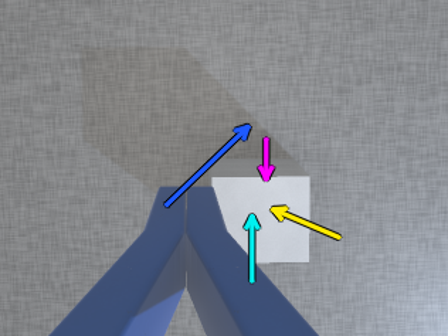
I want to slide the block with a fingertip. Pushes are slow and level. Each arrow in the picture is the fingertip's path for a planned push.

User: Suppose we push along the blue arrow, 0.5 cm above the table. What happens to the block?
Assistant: It slides, and turns clockwise by about 40° (seen from above).
